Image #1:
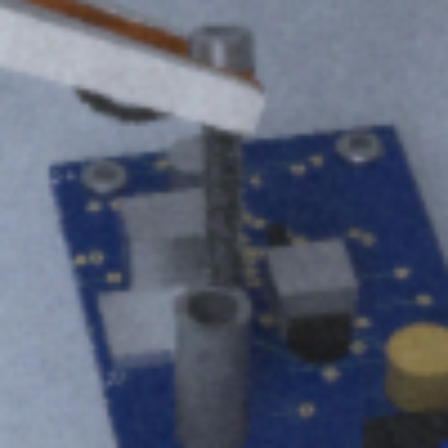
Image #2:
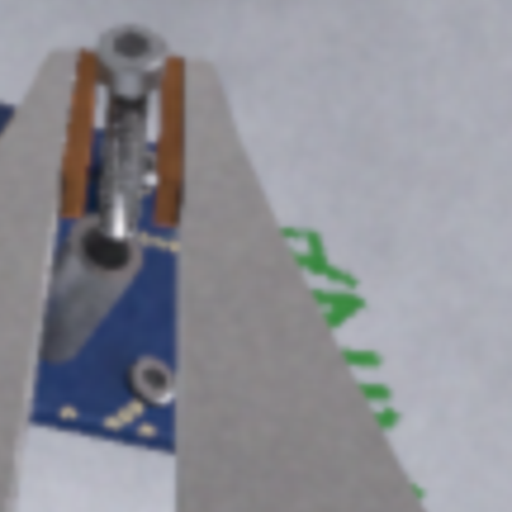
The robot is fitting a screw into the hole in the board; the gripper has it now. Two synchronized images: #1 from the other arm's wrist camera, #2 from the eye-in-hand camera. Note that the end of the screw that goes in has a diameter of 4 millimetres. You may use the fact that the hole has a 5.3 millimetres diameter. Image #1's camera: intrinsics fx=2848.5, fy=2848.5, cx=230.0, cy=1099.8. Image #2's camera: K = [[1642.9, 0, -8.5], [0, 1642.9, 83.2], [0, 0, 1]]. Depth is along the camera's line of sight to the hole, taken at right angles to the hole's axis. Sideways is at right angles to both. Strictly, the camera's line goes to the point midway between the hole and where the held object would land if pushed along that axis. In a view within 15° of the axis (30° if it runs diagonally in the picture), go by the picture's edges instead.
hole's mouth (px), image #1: (212, 307)
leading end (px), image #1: (224, 286)
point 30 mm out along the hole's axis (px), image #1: (212, 36)
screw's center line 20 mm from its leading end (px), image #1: (221, 75)
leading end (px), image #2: (118, 224)
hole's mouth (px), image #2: (106, 247)
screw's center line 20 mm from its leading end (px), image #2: (129, 78)
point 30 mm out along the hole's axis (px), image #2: (246, 52)
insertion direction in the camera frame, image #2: [-0.35, 0.62, 0.70]
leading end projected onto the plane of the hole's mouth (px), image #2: (107, 238)
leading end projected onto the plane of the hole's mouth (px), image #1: (224, 307)

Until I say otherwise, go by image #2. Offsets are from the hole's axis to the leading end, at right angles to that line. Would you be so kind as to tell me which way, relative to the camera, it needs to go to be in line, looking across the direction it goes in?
Toward the camera

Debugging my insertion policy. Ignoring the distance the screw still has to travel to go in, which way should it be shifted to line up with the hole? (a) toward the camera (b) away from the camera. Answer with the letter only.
a

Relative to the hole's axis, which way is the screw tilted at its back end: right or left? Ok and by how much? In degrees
left, 19°

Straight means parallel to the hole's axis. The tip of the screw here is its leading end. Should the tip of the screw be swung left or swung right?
It should be swung left.
